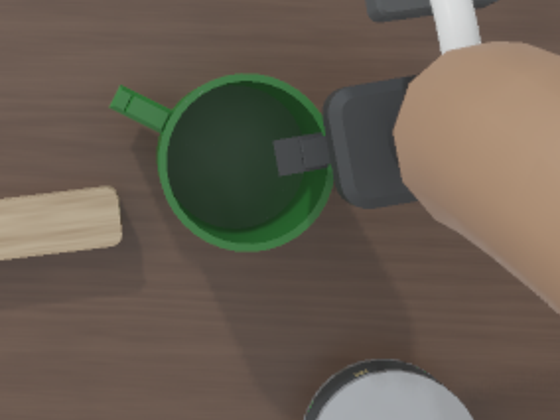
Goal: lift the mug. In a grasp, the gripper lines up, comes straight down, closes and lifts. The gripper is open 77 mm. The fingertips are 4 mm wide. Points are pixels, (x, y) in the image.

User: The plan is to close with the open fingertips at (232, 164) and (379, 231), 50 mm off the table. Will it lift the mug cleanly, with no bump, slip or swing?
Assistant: Yes
